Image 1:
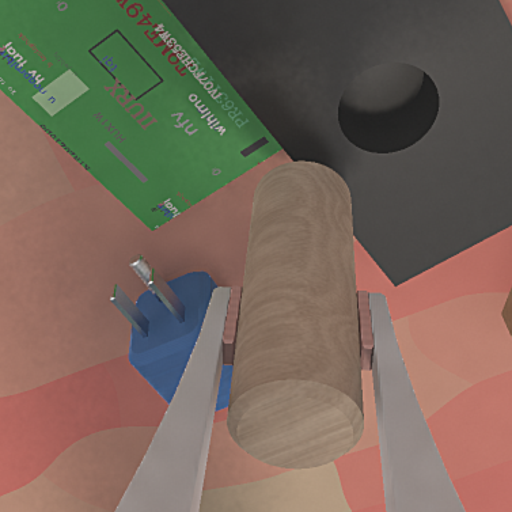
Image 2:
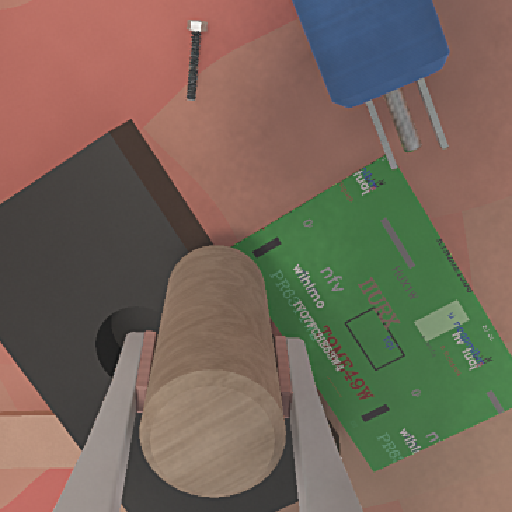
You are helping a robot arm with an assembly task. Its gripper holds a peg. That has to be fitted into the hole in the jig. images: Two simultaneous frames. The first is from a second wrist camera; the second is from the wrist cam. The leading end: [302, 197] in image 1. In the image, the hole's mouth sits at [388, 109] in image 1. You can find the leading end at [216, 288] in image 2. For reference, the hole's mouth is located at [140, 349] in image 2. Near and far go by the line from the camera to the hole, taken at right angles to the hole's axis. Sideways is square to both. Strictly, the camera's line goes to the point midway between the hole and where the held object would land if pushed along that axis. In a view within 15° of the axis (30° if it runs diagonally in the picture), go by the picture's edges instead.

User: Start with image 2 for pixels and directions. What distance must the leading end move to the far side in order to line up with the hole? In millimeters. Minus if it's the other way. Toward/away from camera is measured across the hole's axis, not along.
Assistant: +28.1
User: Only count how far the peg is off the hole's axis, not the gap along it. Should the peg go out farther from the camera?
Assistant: Yes
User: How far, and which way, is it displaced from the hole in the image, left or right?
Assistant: 11.8 mm right
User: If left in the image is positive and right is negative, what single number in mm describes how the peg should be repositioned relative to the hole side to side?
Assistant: +11.8 mm
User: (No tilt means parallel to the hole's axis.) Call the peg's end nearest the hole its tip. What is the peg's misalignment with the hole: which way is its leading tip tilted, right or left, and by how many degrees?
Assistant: Left, 6 degrees
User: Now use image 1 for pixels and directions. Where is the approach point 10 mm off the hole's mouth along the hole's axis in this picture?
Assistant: [396, 130]
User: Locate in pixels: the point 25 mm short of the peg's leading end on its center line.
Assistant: [300, 260]
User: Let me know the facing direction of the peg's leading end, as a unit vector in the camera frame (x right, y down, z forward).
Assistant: [0.03, -0.61, 0.79]
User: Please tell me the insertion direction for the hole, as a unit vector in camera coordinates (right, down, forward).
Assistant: [-0.09, -0.62, 0.78]
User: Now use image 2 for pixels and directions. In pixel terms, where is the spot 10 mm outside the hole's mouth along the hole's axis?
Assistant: [131, 364]
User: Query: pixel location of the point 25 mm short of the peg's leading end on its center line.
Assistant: [215, 327]
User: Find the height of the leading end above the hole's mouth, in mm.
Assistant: 5.8
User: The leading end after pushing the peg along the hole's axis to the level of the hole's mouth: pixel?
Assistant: [219, 281]
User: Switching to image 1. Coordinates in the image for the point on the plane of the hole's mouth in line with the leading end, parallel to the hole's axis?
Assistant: [300, 184]
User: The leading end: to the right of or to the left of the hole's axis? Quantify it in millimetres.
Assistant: 26.6 mm left
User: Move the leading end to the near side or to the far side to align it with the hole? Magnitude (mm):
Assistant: 14.7 mm to the near side
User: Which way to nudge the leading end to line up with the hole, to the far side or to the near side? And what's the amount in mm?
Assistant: 14.7 mm to the near side
